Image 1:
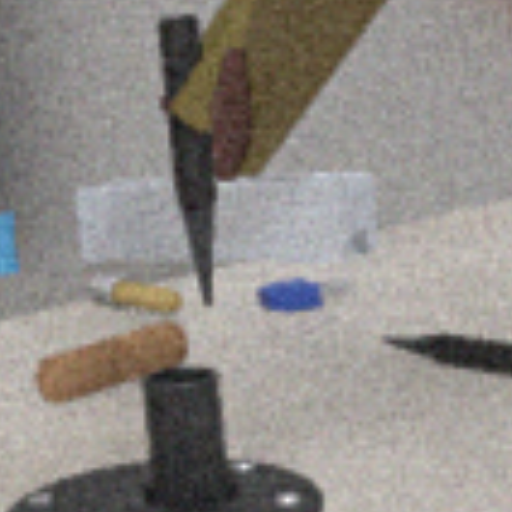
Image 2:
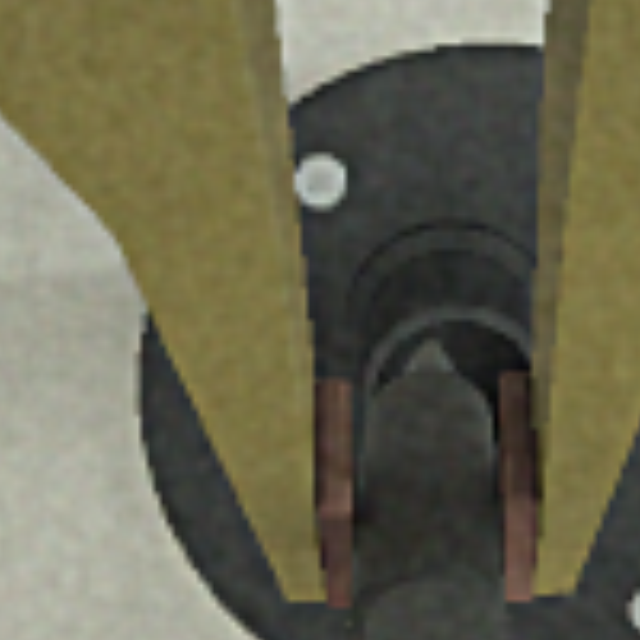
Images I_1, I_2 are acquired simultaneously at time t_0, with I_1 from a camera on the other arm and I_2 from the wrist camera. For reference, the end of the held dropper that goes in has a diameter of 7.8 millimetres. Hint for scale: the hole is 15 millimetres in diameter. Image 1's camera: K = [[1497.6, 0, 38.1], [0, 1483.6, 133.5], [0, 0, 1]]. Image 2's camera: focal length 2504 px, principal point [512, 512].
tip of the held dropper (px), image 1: [208, 305]
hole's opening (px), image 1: [179, 375]
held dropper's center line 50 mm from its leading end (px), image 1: [185, 87]
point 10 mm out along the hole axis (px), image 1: [174, 331]
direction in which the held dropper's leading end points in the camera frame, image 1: [0.11, 0.99, 0.05]
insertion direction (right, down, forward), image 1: [0.11, 0.99, 0.06]
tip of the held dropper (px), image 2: [430, 349]
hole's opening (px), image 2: [457, 401]
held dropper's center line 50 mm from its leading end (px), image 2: [428, 547]
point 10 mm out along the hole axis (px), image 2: [460, 432]
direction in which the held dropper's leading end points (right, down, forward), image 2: [-0.03, -0.31, 0.95]
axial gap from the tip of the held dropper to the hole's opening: 14.4 mm
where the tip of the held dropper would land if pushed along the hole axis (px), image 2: [427, 308]
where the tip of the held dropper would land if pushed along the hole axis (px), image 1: [214, 368]
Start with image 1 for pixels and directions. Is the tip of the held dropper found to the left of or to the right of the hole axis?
right
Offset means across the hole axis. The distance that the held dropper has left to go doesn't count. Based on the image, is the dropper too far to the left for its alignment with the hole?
No
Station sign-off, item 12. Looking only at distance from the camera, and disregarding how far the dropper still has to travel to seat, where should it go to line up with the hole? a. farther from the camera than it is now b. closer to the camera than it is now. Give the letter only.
b
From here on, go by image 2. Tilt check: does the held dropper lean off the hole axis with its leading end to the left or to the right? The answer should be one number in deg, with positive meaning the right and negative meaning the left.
1
